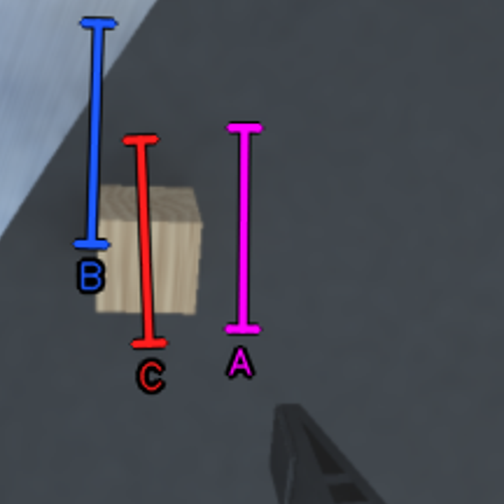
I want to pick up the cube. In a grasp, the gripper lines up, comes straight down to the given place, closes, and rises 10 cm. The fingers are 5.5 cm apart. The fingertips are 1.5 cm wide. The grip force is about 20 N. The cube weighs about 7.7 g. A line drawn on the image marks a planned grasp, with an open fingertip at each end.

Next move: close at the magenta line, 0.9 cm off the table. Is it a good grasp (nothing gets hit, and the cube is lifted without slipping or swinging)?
No
